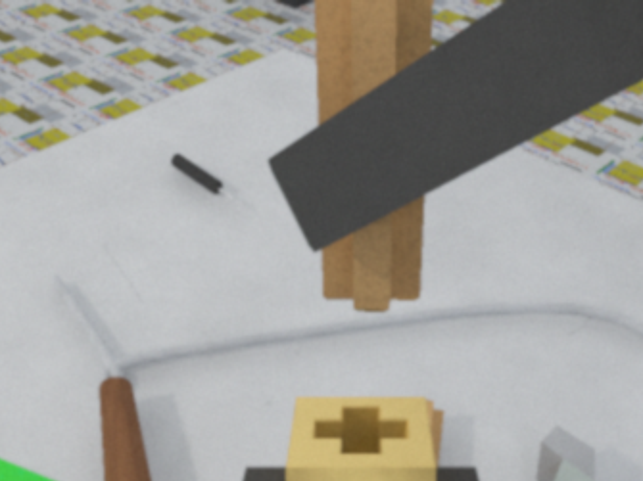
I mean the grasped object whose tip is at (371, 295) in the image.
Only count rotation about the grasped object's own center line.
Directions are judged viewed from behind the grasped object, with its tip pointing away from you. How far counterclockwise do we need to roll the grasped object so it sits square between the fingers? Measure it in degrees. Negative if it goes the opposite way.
-28.0
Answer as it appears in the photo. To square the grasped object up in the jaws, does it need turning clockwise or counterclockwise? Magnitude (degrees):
28.0° clockwise
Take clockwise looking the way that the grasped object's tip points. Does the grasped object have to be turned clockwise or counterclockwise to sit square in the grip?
clockwise
